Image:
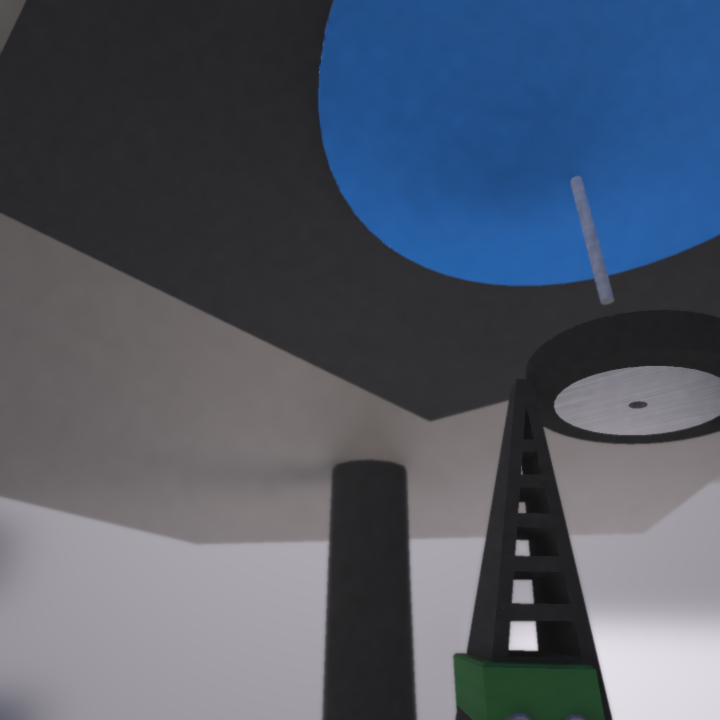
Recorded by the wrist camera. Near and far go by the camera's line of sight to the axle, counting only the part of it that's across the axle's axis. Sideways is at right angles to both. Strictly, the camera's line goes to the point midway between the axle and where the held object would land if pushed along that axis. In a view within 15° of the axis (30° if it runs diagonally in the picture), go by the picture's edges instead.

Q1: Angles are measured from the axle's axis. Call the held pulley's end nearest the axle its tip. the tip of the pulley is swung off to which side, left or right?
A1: right

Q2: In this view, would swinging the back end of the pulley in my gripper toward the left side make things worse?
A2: Yes

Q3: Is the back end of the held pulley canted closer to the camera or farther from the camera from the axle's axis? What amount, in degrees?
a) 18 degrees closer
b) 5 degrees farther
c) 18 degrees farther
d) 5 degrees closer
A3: d

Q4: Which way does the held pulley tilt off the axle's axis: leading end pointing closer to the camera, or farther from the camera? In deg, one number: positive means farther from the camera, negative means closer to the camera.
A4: 5
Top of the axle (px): [607, 301]
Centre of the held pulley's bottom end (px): [632, 368]
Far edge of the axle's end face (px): [608, 304]
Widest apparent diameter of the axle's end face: 14 px
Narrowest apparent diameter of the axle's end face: 6 px
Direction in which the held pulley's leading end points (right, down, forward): [0.14, -0.86, 0.49]
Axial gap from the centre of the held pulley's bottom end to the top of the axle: 19 mm
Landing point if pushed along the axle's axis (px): [614, 300]
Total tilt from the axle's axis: 8 degrees
